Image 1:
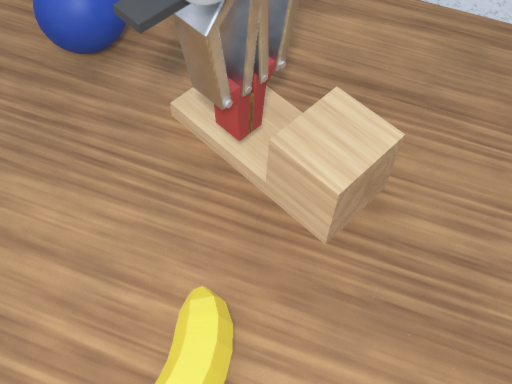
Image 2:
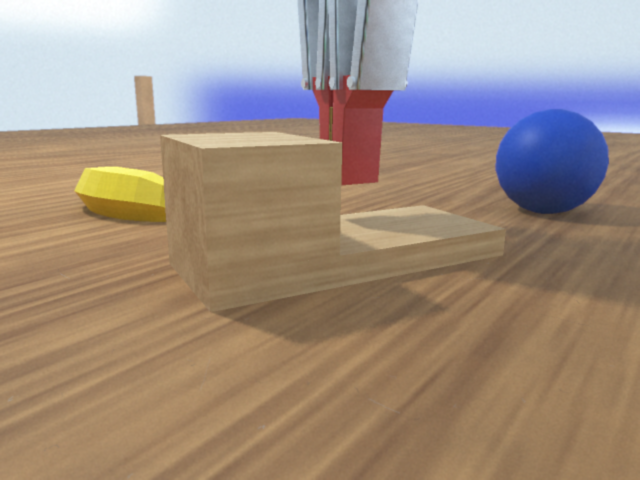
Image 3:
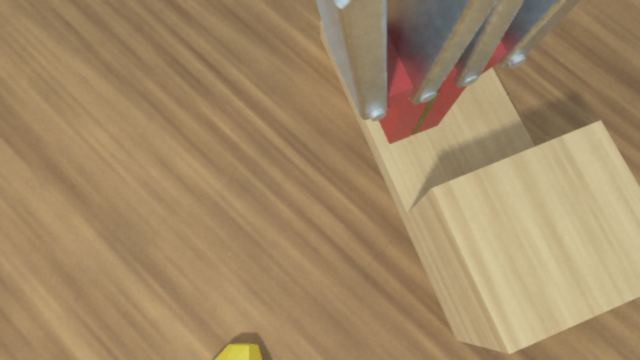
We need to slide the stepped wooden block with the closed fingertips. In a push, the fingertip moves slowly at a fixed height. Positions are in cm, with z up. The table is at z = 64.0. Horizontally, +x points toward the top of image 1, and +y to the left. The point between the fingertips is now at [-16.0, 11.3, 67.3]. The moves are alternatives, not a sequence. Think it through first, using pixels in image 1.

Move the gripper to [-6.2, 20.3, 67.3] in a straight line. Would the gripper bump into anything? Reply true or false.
Path of the gripper's tip: [238, 123] to [116, 15]
Height above the table: 3.3 cm to 3.3 cm
After 11.4 cm, a finger hits the ball at [111, 26].
Answer: true

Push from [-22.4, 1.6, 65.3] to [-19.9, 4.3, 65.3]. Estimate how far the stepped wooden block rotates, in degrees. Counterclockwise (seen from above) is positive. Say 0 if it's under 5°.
Center of mass: [304, 152]
Path: [397, 227] to [349, 193]
Looking along the push, its line passes 0.1 cm right of the center of mass.
That leaves almost no lever to turn it.
Answer: 0

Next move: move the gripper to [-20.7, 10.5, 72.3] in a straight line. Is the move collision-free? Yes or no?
Path of the gripper's tip: [238, 123] to [253, 129]
Height above the table: 3.3 cm to 8.3 cm
Nothing is in the way.
Answer: Yes

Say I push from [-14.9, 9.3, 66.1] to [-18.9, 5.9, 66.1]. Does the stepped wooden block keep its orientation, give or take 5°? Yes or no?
Center of mass: [304, 152]
Path: [269, 122] to [324, 172]
Looking along the push, its line passes 0.1 cm right of the center of mass.
That leaves almost no lever to turn it.
Answer: Yes
